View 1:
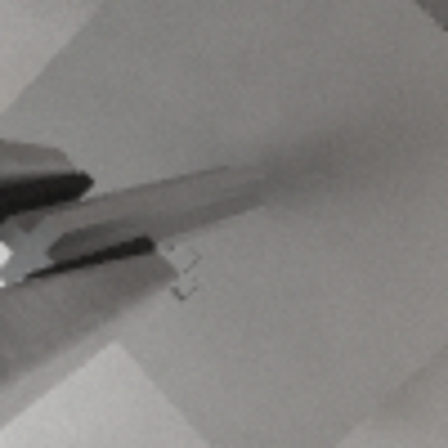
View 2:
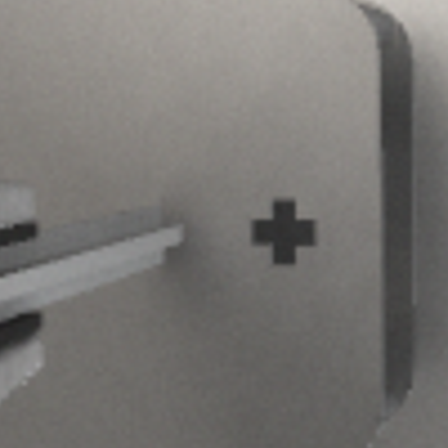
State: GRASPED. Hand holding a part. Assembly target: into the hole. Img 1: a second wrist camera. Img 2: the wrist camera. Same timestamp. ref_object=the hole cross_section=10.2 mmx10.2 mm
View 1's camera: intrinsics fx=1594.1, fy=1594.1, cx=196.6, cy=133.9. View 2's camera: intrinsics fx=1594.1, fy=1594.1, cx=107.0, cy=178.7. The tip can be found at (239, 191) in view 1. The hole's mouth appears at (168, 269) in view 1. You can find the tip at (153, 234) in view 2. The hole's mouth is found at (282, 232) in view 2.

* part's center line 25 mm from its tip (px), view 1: (188, 206)
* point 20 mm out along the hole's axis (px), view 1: (124, 287)
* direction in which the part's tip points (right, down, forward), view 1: [0.32, -0.05, 0.95]
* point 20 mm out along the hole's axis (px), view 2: (252, 244)
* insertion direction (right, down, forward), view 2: [0.32, -0.05, 0.95]
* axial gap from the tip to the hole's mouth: 5.2 mm
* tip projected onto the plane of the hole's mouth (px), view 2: (163, 231)
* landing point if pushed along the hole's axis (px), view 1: (249, 188)
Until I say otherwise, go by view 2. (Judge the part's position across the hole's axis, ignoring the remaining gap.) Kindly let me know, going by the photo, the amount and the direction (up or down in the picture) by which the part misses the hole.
Up, 6.1 mm
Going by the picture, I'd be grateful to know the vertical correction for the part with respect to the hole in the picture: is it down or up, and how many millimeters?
Down, 6.1 mm
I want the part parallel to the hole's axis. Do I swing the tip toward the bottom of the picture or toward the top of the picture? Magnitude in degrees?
0 deg
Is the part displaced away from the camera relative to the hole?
Yes
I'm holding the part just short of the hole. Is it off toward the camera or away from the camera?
It's off away from the camera.
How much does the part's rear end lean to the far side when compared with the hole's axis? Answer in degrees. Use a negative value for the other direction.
0
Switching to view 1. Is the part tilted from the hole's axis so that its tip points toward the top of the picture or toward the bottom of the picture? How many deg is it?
0 deg
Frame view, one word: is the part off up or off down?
up
